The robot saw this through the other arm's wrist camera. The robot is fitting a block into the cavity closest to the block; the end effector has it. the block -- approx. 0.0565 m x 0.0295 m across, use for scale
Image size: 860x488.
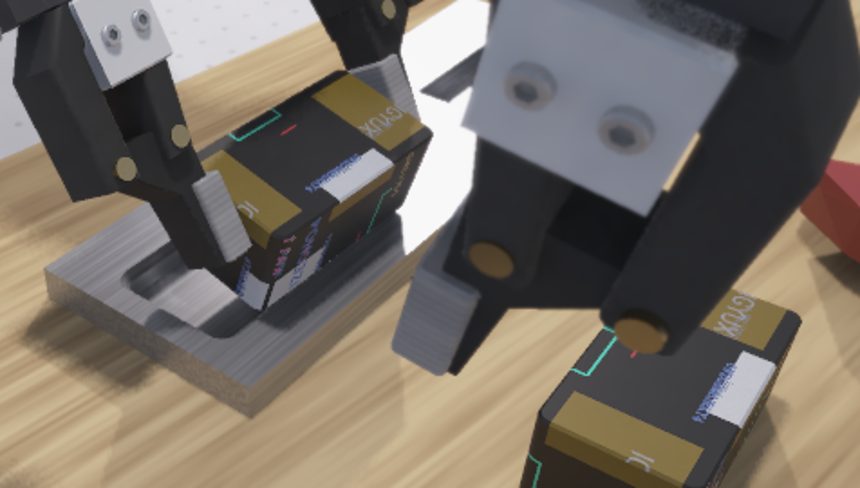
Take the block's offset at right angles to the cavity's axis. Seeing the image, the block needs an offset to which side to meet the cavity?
The left

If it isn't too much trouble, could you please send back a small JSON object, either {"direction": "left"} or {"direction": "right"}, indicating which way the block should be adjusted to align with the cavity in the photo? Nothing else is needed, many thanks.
{"direction": "left"}

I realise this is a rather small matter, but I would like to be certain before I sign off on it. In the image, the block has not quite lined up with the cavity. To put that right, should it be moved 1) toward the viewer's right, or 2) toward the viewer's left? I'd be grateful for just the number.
2

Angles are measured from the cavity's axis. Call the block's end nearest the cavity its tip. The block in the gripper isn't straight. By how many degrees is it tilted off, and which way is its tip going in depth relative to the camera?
8.8°, tip away from the camera

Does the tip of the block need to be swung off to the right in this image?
Yes.

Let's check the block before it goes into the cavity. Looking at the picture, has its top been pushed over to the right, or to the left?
Right

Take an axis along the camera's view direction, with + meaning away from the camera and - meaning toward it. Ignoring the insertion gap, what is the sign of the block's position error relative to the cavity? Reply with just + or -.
+

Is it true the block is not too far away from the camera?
No

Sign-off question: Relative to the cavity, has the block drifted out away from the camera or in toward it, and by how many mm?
Out away from the camera, 4.1 mm
